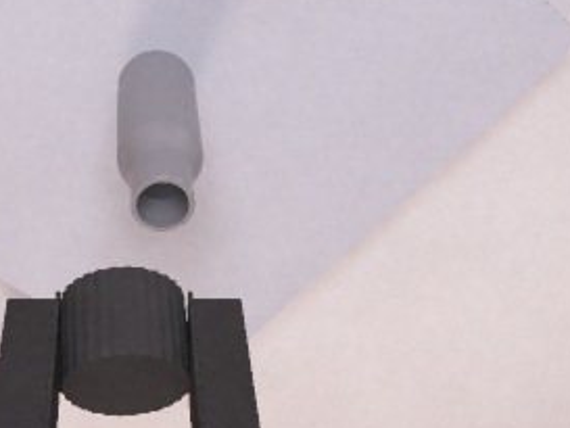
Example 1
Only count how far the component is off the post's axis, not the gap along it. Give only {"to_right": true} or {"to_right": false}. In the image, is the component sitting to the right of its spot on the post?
{"to_right": false}
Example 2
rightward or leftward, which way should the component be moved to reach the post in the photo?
rightward
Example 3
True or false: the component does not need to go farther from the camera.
False
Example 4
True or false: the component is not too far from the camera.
True
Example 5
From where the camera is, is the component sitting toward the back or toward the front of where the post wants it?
front
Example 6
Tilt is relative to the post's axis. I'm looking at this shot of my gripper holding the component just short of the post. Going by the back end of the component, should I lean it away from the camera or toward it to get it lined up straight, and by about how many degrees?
Toward the camera, 20°
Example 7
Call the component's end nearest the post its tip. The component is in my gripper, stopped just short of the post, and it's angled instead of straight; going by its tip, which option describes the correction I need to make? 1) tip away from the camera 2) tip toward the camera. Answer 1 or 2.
1
